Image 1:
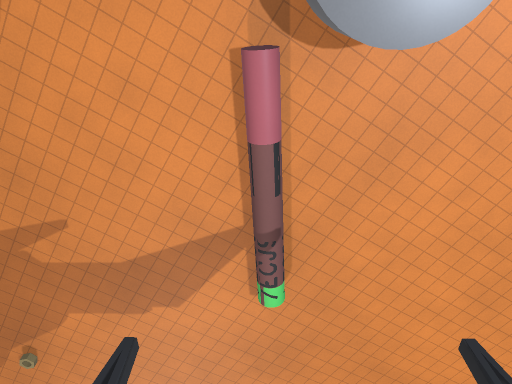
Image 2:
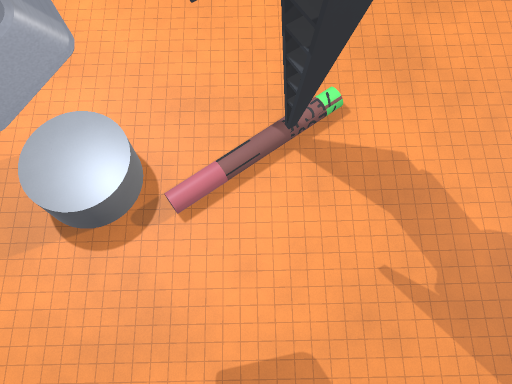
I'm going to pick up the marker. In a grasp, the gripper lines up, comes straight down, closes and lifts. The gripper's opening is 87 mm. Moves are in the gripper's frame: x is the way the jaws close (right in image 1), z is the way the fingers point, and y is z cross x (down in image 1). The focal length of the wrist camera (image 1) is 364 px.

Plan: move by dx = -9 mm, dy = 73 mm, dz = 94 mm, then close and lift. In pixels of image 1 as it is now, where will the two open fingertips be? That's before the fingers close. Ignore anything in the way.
(190, 294) and (336, 294)

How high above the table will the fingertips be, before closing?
8 mm

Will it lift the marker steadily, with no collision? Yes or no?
Yes

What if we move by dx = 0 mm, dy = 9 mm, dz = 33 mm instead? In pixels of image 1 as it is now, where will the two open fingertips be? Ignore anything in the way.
(169, 283) and (408, 284)
